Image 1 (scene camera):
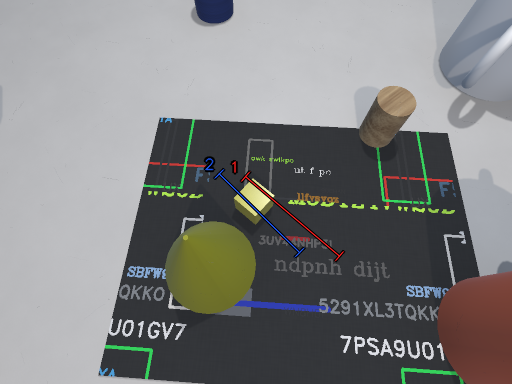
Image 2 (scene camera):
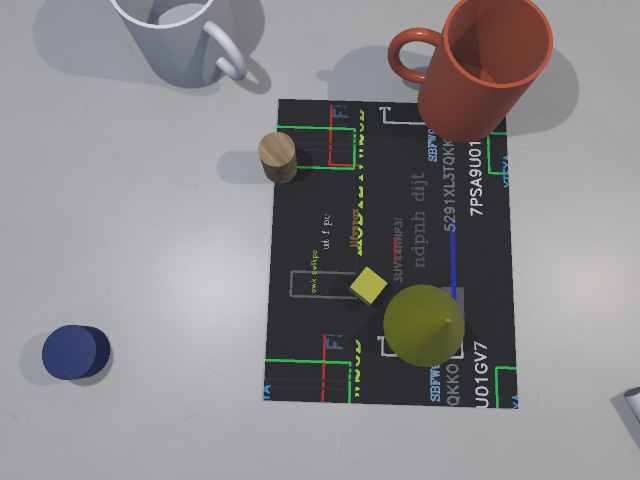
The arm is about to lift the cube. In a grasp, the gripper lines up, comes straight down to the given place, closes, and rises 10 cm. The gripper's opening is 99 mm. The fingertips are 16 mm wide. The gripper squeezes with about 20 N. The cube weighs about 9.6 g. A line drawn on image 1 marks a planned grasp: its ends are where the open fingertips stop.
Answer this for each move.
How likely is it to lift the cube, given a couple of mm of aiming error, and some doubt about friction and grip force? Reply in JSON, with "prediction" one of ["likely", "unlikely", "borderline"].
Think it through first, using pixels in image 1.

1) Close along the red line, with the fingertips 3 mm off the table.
Open fingertips: (245, 176) and (339, 256)
Way in: clear.
The fingers overlap it by 19 mm from their tips.
They meet a corner or a slope.
That's too steep for friction to hold.
Answer: {"prediction": "unlikely"}
